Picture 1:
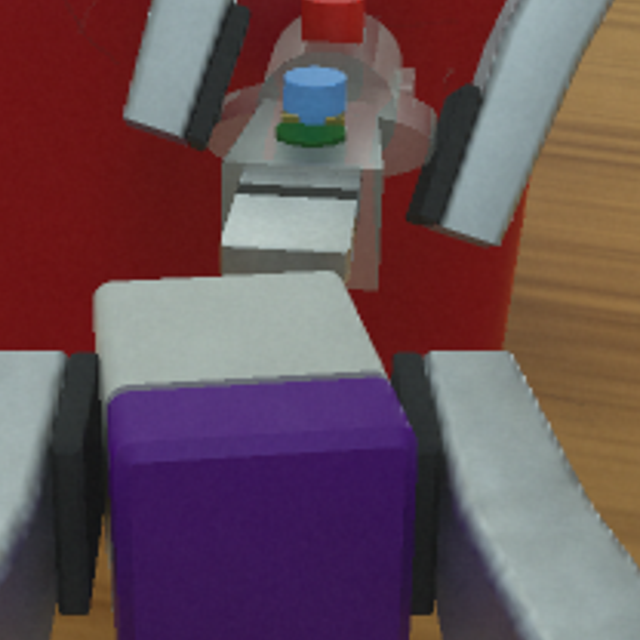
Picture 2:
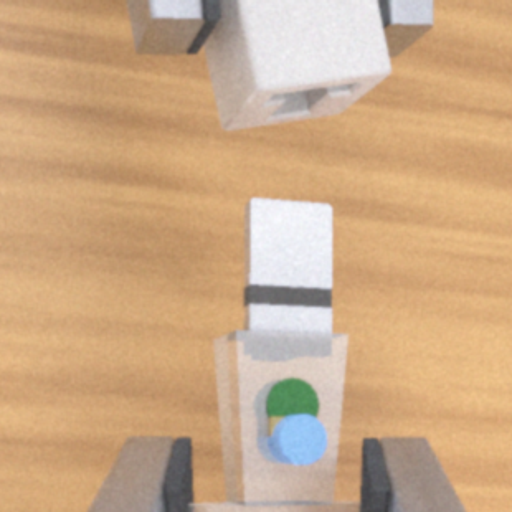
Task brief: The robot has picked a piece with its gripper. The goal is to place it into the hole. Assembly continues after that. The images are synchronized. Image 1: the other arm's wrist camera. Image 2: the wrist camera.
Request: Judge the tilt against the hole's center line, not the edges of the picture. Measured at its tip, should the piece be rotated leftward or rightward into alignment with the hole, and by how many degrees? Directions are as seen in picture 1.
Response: Rightward, 14°
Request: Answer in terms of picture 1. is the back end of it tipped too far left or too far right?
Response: right
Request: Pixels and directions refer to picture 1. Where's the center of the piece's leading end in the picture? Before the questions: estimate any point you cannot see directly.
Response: (283, 305)
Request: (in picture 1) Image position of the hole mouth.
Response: (219, 388)
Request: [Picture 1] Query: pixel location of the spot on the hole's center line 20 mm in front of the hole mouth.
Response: (195, 295)
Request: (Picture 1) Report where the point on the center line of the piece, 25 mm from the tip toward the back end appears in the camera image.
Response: (306, 203)
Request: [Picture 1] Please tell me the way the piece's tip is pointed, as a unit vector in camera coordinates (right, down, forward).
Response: [-0.12, 0.41, -0.91]
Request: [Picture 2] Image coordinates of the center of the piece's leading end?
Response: (279, 210)
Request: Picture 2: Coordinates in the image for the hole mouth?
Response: (303, 103)
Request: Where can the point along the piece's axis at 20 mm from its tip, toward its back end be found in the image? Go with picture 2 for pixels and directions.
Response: (278, 346)
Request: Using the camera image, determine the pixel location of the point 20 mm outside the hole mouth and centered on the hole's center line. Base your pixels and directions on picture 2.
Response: (332, 236)
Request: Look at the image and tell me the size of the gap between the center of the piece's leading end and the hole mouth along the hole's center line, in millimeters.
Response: 14.9 mm
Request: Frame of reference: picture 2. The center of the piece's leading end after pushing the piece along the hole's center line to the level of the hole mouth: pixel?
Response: (256, 108)
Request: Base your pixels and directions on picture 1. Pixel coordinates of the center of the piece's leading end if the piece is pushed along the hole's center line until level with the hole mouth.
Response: (309, 375)
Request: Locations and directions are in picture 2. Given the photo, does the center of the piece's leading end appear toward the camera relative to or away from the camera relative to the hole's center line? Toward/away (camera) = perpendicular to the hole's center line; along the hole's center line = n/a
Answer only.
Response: Toward
